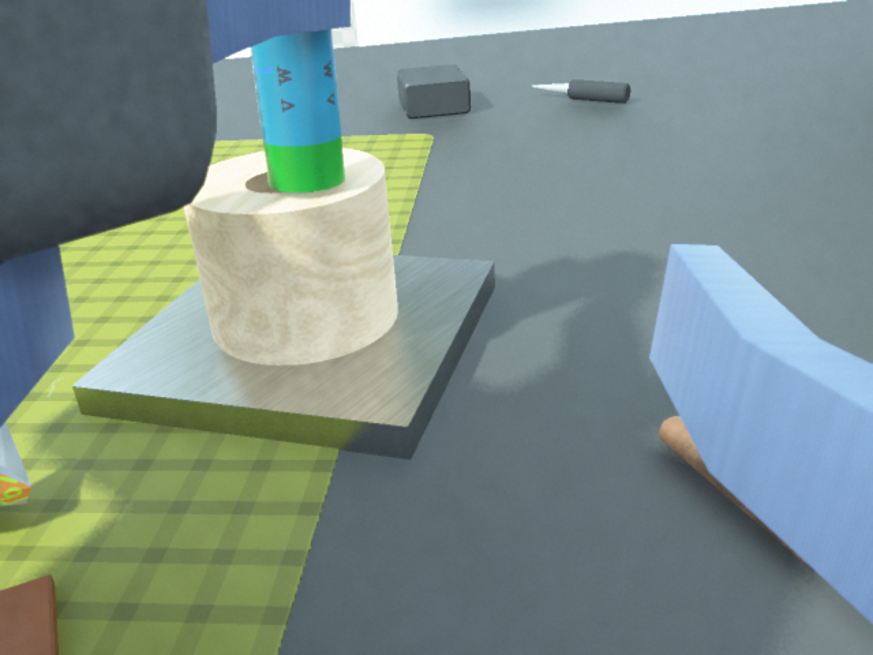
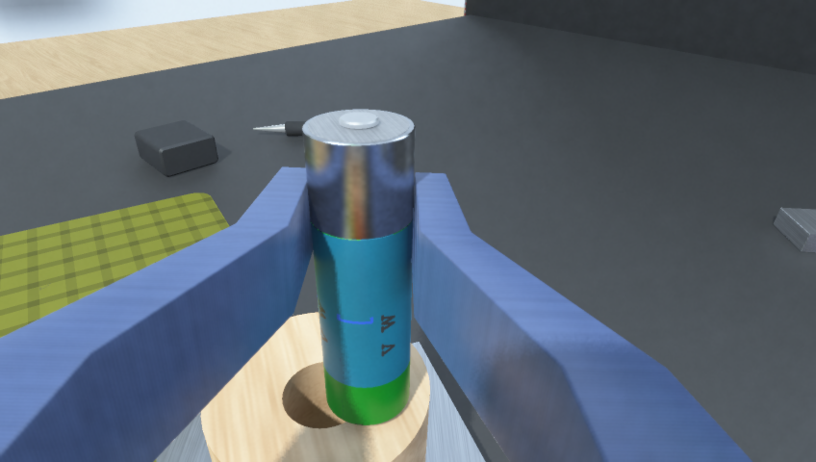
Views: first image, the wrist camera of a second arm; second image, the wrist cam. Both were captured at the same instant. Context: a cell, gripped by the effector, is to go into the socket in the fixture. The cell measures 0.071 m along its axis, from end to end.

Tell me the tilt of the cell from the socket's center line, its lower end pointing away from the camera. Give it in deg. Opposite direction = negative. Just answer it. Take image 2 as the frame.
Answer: -3
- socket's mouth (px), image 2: x=325, y=392
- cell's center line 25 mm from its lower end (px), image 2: x=365, y=314
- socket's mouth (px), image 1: x=282, y=180
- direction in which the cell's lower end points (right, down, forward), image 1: [0.04, 0.89, 0.45]
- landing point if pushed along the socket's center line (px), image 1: x=308, y=187
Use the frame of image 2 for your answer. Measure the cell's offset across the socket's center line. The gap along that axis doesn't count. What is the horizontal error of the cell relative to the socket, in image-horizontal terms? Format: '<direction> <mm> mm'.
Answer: right 11 mm
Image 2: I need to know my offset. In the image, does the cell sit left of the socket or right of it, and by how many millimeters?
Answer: Right of it, 11 mm
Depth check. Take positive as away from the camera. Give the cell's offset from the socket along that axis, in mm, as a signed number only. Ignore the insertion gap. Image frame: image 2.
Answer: -3
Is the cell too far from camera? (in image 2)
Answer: No
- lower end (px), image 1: x=307, y=182
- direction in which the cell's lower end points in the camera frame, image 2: [-0.01, 0.87, 0.49]
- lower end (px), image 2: x=368, y=392
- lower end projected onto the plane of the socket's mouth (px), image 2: x=368, y=396
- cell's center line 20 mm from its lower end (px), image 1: x=299, y=108
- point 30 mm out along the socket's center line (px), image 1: x=265, y=72
